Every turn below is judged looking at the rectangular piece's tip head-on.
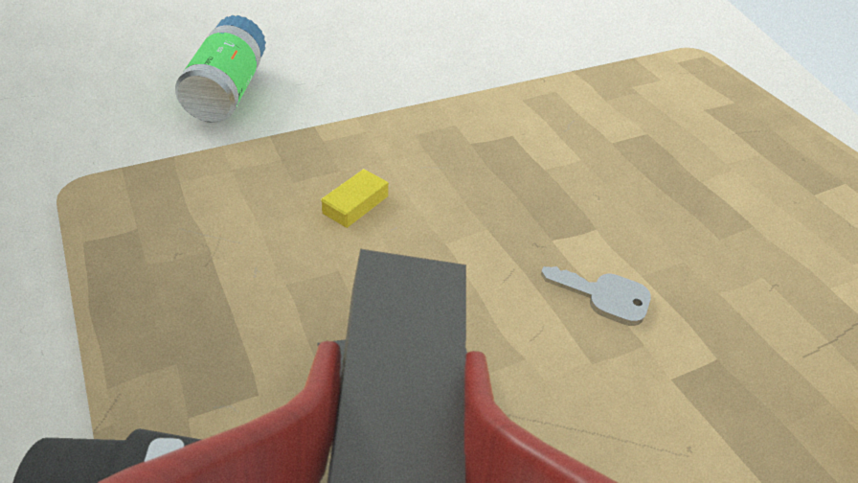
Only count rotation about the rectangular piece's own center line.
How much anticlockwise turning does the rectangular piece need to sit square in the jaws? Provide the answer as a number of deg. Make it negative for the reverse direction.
-7

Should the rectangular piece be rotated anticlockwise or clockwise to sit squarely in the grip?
Clockwise
